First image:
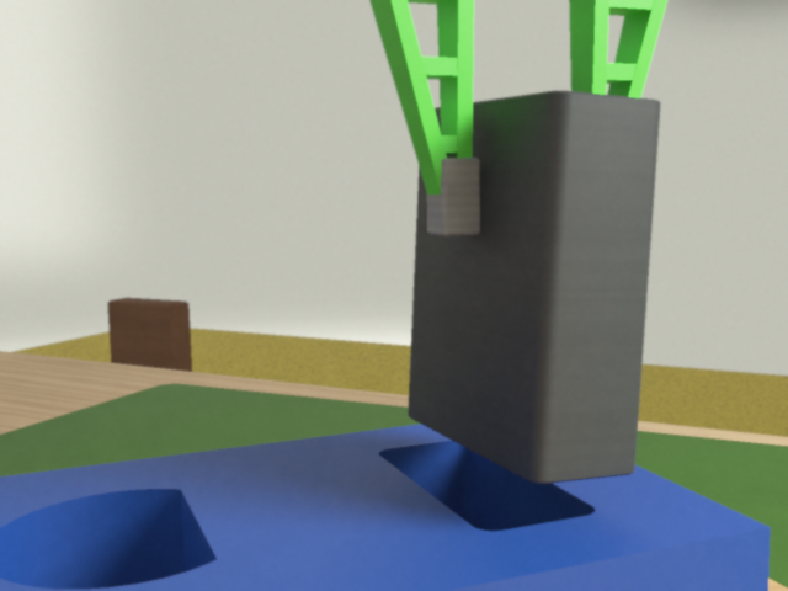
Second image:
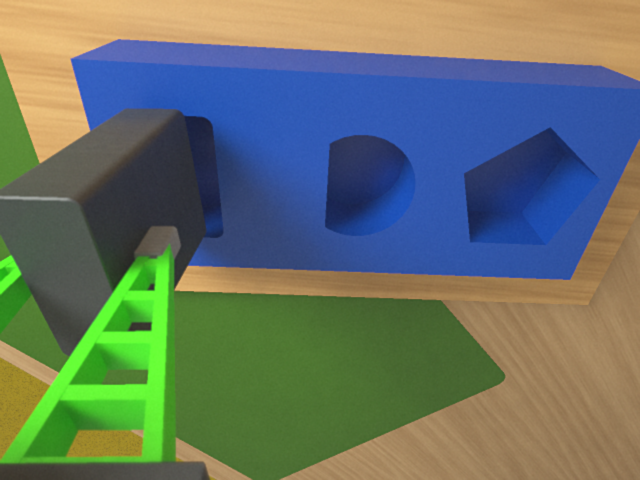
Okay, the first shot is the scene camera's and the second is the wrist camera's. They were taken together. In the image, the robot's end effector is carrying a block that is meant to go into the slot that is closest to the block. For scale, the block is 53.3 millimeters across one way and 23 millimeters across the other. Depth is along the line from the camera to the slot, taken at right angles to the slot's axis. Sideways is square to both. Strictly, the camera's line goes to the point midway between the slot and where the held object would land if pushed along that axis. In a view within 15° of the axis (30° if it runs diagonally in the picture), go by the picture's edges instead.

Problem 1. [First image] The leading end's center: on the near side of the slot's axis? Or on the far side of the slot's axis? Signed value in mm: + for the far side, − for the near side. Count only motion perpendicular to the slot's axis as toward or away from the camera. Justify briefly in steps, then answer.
The first image: leading end at [510, 441], slot at [476, 478]
The second image: leading end at [167, 177], slot at [188, 181]
Let g be the gap along the axis, d the offset away from the first image's camera, and s the offset to the right in the first image
s ≈ 7.0 mm
In the first image it looks 7.3 mm out along the axis: 0.95 g + 0.32 d - 0.01 s = 7.3
In the second image it looks 2.4 mm out along the axis: 0.52 g + 0.85 d + 0.09 s = 2.4
Solving: g = 8.9 mm, d = -3.4 mm
So: -3.4

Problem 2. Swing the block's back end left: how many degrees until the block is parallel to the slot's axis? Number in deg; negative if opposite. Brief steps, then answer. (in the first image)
Leading end at [510, 441]
50 mm back along its center line: [524, 194]
If it were straight, that would be at [508, 194]
The difference has a component of 15.5 px right
At about 5.12 px/mm, that's 15.5 / 5.12 = 3.0 mm
Its back end leans asin(3.0 / 50) = 3° that way, so its leading end points left
So: 3

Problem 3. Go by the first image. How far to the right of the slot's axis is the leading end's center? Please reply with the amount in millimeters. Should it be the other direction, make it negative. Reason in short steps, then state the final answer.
Leading end at [510, 441], slot at [476, 478]
Gap along the axis ≈ 8.9 mm
Pushed straight in, it lands at [510, 483]
Its miss has a component of 34.0 px right
Scale that way ≈ 4.87 px/mm
Offset = 34.0 / 4.87 = 7.0 mm
So: 7.0

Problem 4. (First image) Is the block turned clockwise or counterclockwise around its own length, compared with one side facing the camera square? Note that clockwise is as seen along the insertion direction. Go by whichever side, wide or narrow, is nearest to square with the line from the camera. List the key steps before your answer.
Across its leading end, its midline runs from [460, 445] to [557, 437]
Square to the camera, that would run from [453, 437] to [567, 446]
So it's rolled about 33° counterclockwise
So: counterclockwise

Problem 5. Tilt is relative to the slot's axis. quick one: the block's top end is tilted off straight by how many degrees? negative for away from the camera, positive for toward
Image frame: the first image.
-2°

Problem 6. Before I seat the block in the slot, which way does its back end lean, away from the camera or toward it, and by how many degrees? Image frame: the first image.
Away from the camera, by 2 degrees.

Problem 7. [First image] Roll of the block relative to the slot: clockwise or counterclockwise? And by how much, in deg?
3° counterclockwise

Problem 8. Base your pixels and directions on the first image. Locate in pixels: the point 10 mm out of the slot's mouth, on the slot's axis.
[475, 431]

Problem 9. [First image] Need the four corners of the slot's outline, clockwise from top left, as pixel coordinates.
[373, 450], [471, 437], [603, 512], [482, 533]

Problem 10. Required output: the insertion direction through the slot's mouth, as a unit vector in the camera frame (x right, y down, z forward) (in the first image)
[0.02, 0.99, 0.13]

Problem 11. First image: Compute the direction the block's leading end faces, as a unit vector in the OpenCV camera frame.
[-0.04, 0.99, 0.11]

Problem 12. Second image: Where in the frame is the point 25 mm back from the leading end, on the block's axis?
[140, 208]

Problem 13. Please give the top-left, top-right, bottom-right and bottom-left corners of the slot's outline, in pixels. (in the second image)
[144, 113], [211, 117], [224, 238], [168, 236]

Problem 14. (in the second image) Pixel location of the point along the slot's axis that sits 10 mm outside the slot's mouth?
[181, 193]

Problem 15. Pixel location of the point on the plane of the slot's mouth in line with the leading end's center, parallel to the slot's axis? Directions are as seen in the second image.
[174, 167]

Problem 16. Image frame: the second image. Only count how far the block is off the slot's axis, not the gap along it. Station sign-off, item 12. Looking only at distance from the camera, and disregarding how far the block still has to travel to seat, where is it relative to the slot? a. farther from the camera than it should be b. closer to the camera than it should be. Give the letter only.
b

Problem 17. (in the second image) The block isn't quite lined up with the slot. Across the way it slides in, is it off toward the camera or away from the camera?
toward
